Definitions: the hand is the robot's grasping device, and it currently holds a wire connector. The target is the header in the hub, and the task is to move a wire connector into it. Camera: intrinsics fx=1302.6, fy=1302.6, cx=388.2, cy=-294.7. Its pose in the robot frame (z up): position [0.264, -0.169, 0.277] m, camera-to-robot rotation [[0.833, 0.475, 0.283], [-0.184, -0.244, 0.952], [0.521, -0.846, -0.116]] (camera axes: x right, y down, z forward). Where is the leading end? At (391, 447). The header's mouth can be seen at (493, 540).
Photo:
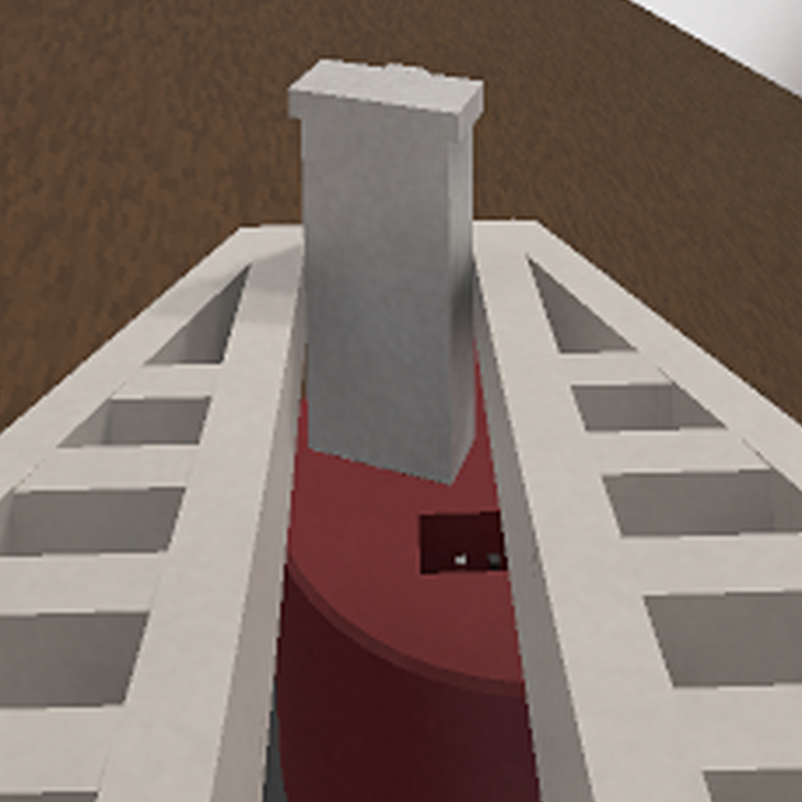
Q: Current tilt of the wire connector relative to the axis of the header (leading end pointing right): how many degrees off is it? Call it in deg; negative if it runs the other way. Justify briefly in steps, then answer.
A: Leading end at (391, 447)
20 mm back along its center line: (388, 173)
If it were straight, that would be at (382, 179)
The difference has a component of 4.9 px right
At about 14.74 px/mm, that's 4.9 / 14.74 = 0.3 mm
Its tail end leans asin(0.3 / 20) = 1° that way, so its leading end points left
So: -1

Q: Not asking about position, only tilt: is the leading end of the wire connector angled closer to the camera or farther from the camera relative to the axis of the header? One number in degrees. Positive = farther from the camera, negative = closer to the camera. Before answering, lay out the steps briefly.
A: If it were straight, the wire connector would be seen about 52° from end-on
It's seen about 54° from end-on
Its tail end leans 54 - 52 = 2° farther from the camera, so its leading end points closer to the camera
So: -2

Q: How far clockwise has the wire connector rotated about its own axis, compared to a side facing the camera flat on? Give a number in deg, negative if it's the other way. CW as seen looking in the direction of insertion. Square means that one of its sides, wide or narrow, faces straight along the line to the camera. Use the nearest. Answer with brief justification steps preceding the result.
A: Across its leading end, its midline runs from (323, 429) to (463, 465)
Square to the camera, that would run from (316, 448) to (467, 445)
So it's rolled about 22° clockwise
So: +22

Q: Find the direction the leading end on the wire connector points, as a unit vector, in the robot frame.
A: [0.51, -0.14, -0.85]

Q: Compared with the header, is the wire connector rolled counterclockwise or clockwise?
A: clockwise

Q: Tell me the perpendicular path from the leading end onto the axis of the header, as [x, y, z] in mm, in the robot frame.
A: [7.0, 3.7, 4.0]

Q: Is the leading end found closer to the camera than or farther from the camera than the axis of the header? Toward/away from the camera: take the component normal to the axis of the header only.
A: closer

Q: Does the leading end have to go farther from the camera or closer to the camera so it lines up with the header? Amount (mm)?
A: farther, 5.3 mm

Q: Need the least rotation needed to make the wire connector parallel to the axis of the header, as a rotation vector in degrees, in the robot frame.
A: [2, -1, 1]

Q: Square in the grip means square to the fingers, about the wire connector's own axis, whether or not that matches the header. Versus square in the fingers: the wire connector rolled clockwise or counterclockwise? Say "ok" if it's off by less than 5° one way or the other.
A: clockwise
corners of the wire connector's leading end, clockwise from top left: (337, 408), (474, 442), (451, 489), (308, 452)
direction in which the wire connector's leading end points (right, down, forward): [0.01, 0.99, 0.11]
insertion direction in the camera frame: [0.03, 0.99, 0.15]
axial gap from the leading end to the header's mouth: 12.0 mm
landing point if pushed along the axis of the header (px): (397, 599)
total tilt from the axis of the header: 3°
